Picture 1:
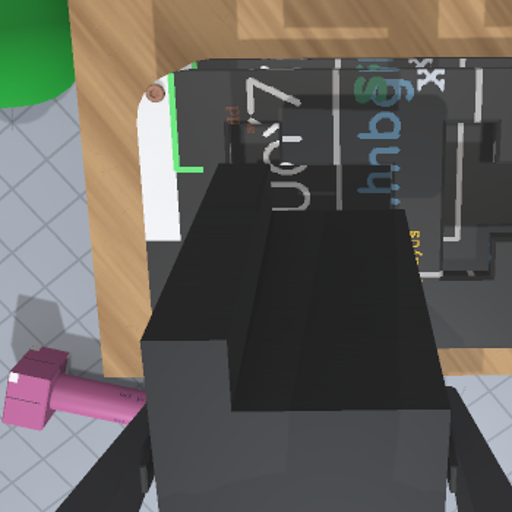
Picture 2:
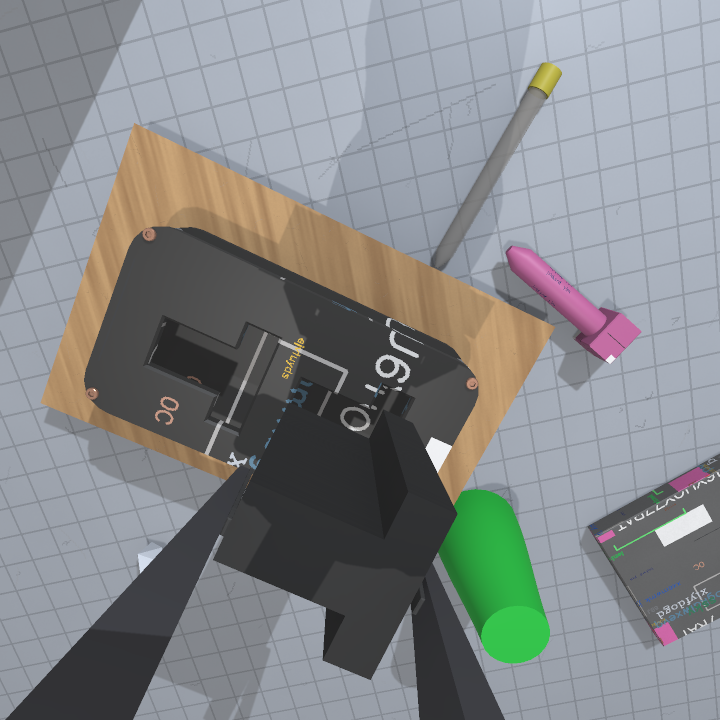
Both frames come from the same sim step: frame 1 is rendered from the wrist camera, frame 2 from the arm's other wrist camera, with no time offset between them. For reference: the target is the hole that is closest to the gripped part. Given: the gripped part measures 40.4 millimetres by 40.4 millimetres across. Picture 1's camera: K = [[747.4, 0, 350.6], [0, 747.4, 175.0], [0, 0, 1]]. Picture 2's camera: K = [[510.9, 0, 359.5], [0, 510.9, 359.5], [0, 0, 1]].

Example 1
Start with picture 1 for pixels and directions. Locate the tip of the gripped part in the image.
x=314, y=247
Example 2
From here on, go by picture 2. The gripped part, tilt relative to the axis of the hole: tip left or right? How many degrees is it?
left, 1°
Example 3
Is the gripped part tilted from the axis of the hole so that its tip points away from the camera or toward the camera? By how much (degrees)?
away, 6°
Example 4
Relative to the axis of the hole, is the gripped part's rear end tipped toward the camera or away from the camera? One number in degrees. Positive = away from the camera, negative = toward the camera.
-6
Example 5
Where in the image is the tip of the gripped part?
x=332, y=451
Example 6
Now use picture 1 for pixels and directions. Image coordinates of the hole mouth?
x=311, y=203
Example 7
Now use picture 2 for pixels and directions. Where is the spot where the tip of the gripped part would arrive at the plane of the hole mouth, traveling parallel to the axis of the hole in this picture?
x=336, y=418
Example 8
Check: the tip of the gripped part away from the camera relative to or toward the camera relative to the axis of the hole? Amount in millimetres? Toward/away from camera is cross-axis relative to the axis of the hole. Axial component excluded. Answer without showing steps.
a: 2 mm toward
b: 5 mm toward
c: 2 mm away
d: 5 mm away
a
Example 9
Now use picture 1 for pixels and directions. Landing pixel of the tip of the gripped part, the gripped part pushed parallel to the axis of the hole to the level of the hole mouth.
x=319, y=208
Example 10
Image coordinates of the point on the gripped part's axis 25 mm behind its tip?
x=310, y=303
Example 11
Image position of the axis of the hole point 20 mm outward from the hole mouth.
x=306, y=226
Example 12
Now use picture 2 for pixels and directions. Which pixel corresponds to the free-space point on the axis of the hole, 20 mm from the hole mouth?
x=338, y=443
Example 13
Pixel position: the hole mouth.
x=340, y=423
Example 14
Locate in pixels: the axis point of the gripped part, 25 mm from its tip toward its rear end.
x=330, y=478
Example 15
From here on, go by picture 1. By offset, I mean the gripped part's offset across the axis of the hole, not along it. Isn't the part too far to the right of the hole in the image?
Yes
